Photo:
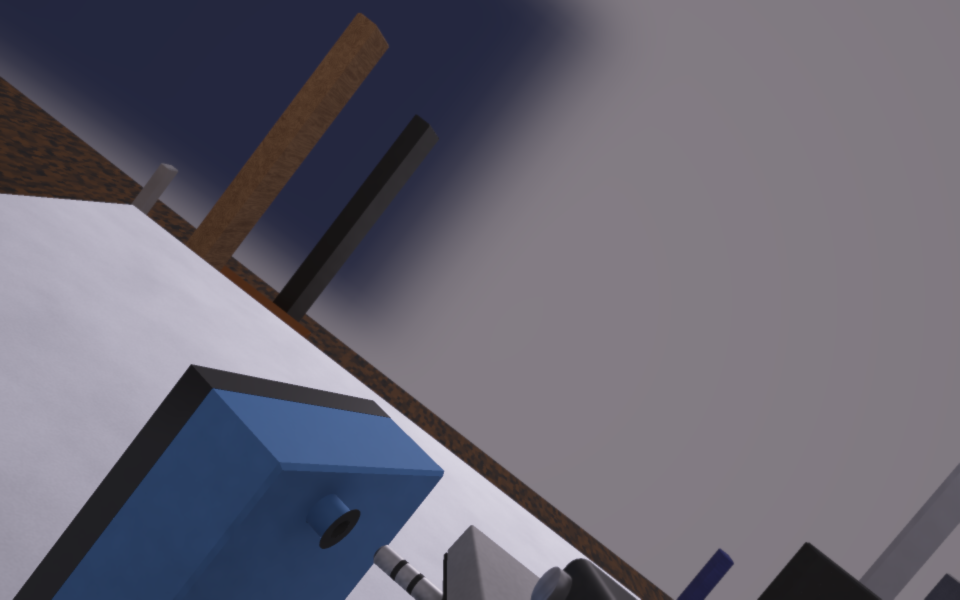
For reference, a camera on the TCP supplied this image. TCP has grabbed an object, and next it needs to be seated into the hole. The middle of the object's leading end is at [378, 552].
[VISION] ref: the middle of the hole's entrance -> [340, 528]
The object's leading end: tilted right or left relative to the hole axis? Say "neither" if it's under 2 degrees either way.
Left

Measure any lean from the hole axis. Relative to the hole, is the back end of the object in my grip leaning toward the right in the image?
Yes

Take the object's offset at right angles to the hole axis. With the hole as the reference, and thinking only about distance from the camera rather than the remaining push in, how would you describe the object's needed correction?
Further from the camera

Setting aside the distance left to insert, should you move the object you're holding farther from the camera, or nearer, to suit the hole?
Farther
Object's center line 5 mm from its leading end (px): [401, 571]
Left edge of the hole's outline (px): [331, 537]
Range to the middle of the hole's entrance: 14.8 cm
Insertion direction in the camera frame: [-0.70, -0.59, 0.41]
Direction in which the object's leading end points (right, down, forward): [-0.76, -0.49, 0.42]
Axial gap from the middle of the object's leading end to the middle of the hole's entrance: 7.7 mm
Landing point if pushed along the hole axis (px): [348, 518]
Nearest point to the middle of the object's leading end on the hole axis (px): [370, 562]
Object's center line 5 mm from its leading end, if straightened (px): [399, 574]
